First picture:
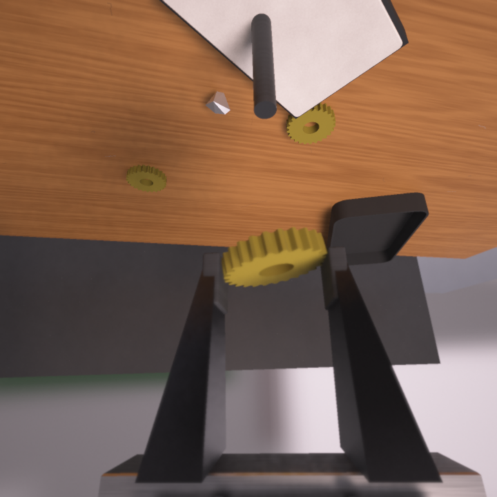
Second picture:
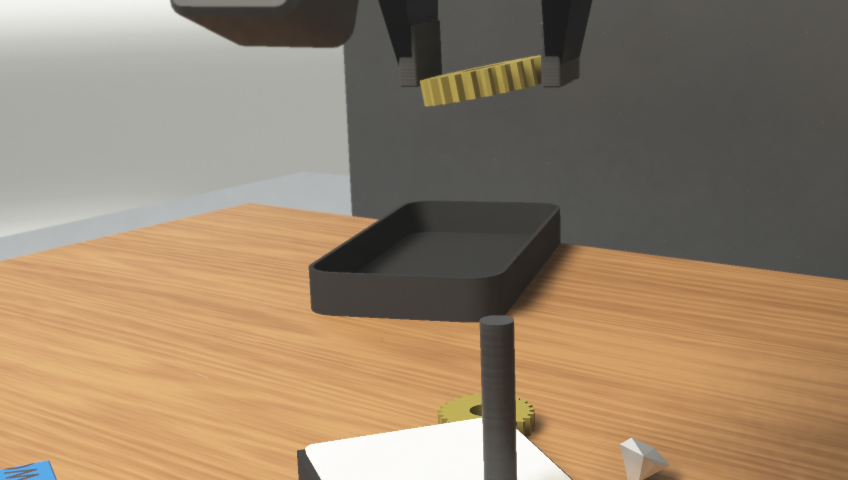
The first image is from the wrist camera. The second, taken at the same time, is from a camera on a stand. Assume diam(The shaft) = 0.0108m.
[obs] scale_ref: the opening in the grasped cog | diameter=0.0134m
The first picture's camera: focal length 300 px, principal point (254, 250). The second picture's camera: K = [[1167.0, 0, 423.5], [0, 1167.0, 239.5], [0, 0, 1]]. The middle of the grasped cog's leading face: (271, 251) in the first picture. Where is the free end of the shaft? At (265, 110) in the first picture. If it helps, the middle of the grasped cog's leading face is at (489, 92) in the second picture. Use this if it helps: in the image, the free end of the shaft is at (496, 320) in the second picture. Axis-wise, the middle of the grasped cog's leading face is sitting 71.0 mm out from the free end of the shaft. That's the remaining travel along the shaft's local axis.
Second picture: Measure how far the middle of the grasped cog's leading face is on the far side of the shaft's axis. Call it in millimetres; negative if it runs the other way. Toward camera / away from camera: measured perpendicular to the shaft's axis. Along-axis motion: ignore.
-1.6
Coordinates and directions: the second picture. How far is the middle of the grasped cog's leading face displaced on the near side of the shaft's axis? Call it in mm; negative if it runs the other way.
1.6
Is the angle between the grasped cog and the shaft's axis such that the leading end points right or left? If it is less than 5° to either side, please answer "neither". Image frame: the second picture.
Right
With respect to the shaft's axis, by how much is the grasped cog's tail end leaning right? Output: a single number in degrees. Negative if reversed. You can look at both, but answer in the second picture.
-10
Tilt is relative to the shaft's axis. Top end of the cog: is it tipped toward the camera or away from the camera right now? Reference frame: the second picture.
away
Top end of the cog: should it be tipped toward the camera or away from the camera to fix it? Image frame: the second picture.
toward
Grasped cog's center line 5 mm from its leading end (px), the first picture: (274, 263)
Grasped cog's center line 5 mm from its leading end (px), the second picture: (486, 76)
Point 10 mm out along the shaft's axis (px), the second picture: (496, 289)
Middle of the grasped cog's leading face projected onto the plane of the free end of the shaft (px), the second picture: (494, 321)
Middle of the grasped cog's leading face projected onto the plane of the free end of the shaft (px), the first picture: (265, 107)
